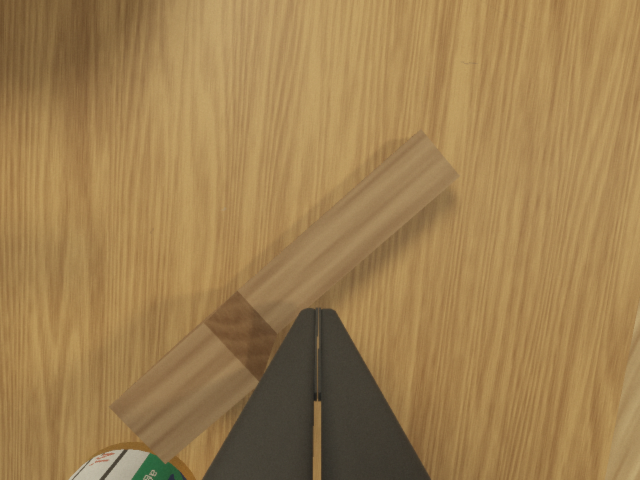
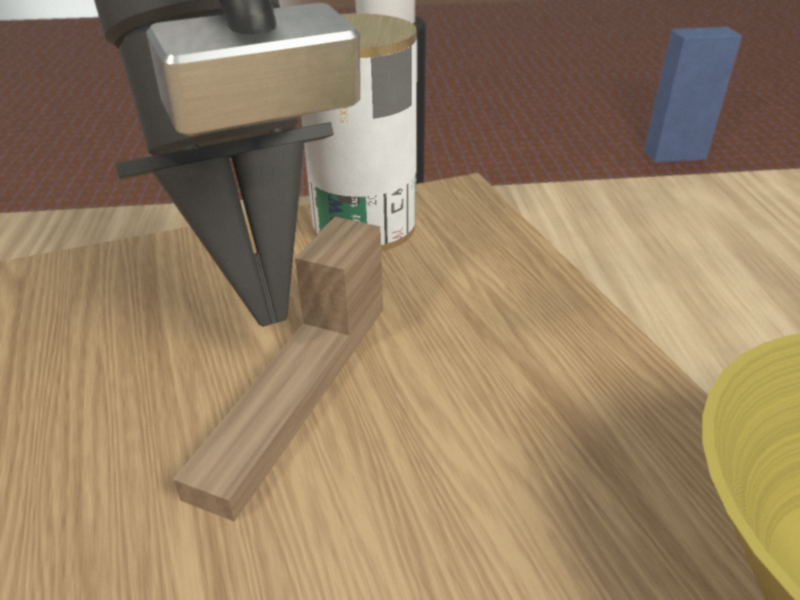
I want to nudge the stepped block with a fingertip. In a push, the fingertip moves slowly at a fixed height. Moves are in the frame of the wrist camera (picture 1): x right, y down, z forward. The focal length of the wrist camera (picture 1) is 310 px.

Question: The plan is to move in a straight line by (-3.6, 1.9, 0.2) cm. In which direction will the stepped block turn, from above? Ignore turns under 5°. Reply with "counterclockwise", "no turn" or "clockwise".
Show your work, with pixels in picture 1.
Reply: The push goes from (318, 312) to (222, 362).
In picture 1, it goes mostly left.
The center of mass is at (268, 304). Projected to the push's height, it's at (263, 314).
The push's line passes below the center of mass.
Pushing left, below the center of mass, turns it clockwise.
Answer: clockwise
